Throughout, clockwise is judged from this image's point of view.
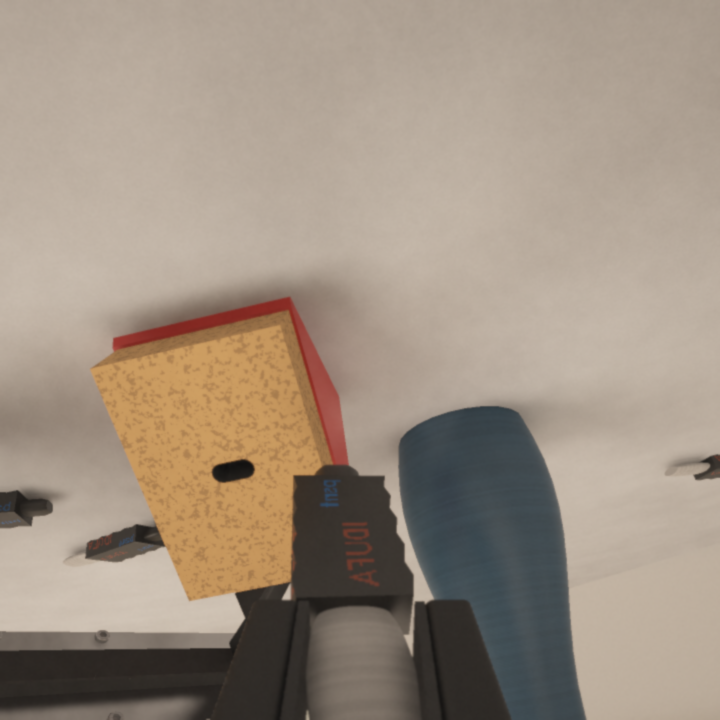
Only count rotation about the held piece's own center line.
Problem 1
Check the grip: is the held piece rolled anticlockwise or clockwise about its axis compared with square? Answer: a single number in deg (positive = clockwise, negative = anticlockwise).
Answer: +4
